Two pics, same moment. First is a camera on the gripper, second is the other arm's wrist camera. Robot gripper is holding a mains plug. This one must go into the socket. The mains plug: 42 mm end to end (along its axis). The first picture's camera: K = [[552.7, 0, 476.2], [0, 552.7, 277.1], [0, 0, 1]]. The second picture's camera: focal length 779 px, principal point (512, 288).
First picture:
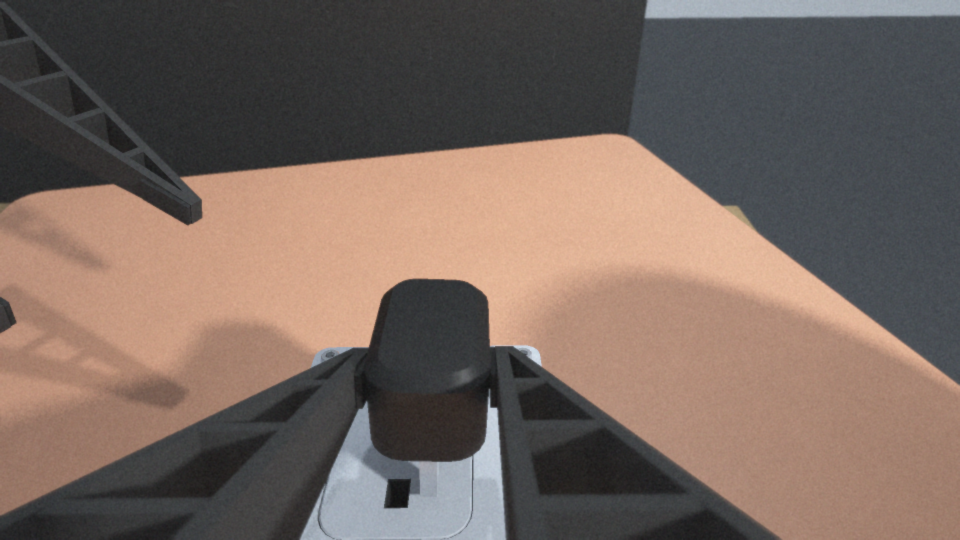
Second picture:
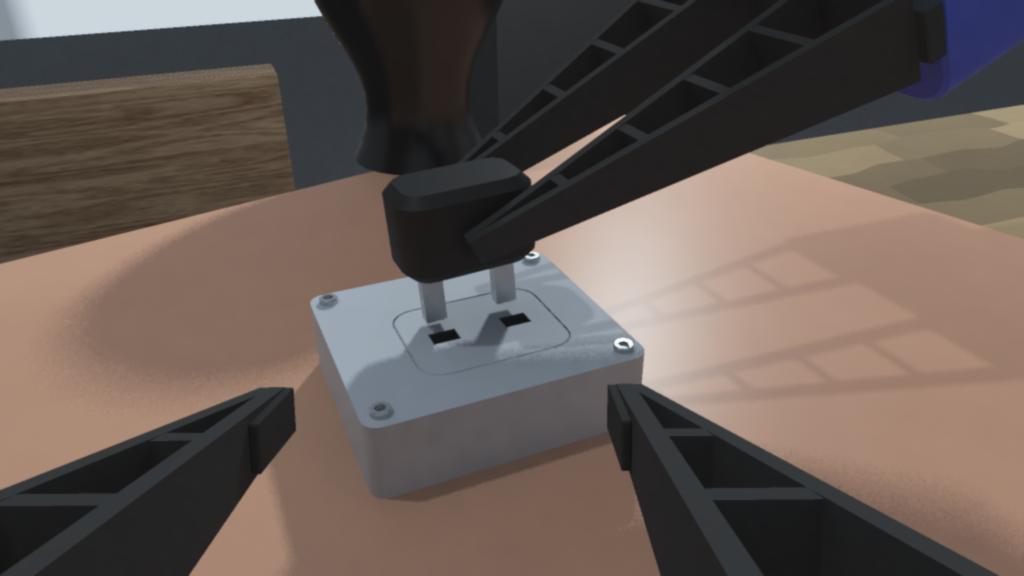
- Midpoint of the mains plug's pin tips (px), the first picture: (432, 450)
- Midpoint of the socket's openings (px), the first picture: (402, 455)
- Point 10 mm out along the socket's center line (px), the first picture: (399, 429)
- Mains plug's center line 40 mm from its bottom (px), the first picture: (431, 326)
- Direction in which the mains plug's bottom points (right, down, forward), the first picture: [-0.04, 0.85, 0.53]
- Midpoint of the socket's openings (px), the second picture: (480, 328)
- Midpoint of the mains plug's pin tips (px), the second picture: (470, 309)
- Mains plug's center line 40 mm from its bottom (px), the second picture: (456, 181)
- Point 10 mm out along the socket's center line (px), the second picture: (479, 298)
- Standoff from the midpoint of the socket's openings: 2.0 mm
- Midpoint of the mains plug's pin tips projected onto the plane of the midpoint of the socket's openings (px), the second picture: (470, 315)
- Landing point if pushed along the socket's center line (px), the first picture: (433, 455)

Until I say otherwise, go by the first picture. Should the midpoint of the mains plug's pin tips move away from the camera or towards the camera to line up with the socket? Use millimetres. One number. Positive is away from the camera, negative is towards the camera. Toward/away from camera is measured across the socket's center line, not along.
1.4

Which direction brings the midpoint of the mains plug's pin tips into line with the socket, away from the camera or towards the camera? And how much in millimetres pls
Away, 1.4 mm

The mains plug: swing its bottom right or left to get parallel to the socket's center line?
Right

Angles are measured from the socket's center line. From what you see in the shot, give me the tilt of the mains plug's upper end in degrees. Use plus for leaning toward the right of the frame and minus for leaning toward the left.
3°

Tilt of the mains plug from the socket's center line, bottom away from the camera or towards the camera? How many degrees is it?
Towards, 2 deg

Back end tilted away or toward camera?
away

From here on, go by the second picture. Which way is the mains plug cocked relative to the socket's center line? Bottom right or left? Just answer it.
Right

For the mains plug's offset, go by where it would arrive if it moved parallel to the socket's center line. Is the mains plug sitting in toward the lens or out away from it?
out

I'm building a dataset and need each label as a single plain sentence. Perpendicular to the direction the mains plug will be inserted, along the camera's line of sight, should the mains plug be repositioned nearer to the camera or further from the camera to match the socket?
It should be repositioned nearer to the camera.
